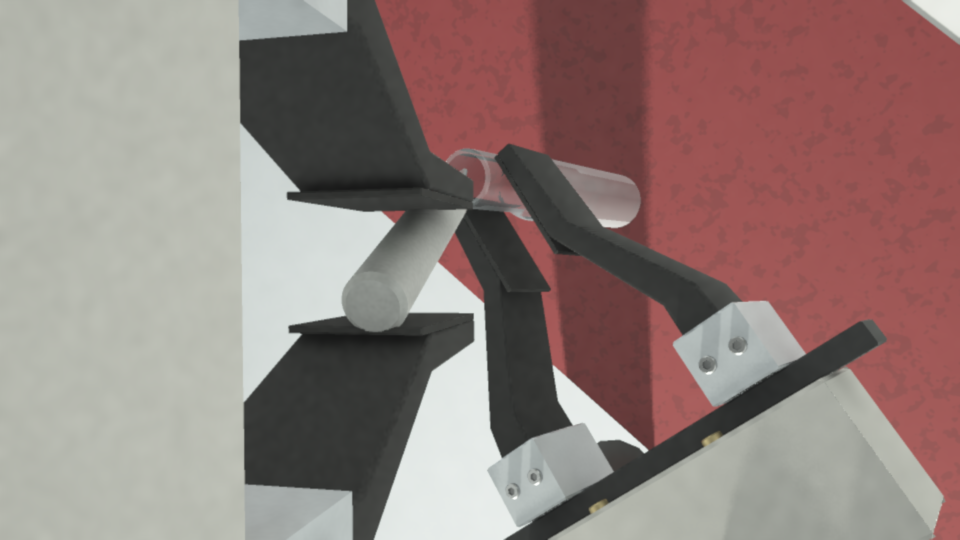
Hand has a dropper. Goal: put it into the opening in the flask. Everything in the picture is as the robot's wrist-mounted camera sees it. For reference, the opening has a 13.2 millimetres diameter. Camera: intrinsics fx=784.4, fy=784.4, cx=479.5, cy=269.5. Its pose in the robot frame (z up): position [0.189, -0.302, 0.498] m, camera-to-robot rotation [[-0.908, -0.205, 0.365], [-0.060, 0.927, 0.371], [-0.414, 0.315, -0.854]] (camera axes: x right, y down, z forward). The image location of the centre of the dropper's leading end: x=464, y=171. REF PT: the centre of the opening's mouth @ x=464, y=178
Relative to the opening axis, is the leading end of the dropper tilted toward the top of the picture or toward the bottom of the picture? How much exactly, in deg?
16° up
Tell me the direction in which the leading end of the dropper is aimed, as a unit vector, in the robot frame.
[0.28, 0.00, -0.96]
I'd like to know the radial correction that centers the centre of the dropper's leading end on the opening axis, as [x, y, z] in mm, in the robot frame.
[6.7, 2.1, -0.6]
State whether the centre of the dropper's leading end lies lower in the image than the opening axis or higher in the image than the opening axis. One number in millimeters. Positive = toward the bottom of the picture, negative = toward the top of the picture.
-1.8
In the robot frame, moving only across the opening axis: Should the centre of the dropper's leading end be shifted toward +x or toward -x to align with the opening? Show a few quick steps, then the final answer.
Move toward the bottom of the picture ≈ 1.8 mm, along [-0.02, 0.96, 0.28]
Move away from the viewer ≈ 6.9 mm, along [0.98, 0.06, -0.16]
x: 1.8 × -0.02 + 6.9 × 0.98 = 6.7 mm
=> +x
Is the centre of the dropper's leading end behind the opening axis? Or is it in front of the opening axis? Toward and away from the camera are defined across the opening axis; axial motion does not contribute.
in front
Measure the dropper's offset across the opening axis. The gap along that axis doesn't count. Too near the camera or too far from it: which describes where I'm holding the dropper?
Too near the camera.
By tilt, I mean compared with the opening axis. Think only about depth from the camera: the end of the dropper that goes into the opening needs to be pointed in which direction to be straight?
Toward the camera
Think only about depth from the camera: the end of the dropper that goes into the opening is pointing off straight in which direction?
Away from the camera
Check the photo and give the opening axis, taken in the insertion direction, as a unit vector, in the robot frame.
[-0.18, 0.27, -0.95]
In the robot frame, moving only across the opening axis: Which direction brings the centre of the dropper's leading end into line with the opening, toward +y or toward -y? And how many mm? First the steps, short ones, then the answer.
Move toward the bottom of the picture ≈ 1.8 mm, along [-0.02, 0.96, 0.28]
Move away from the viewer ≈ 6.9 mm, along [0.98, 0.06, -0.16]
y: 1.8 × 0.96 + 6.9 × 0.06 = 2.1 mm
=> 2.1 mm +y
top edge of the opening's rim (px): x=468, y=153
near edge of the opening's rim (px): x=484, y=181
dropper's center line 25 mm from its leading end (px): x=446, y=198
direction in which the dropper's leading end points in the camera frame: [0.15, -0.36, 0.92]
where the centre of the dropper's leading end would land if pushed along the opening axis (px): x=487, y=174
